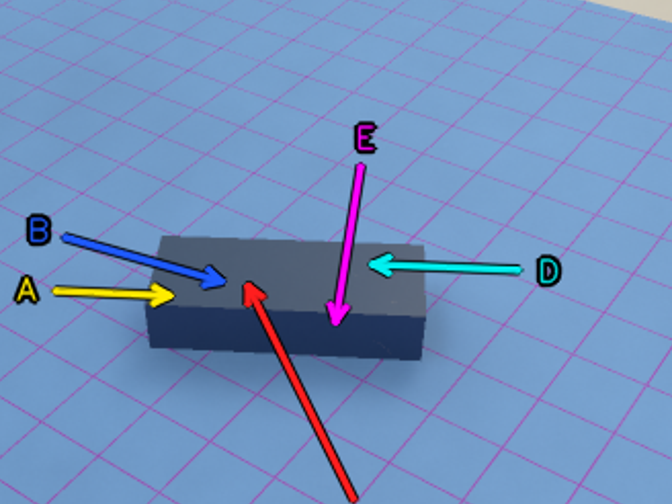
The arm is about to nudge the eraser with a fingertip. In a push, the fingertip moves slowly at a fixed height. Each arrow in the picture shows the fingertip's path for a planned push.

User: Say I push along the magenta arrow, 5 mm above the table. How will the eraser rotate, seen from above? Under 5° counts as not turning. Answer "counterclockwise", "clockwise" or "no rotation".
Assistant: clockwise
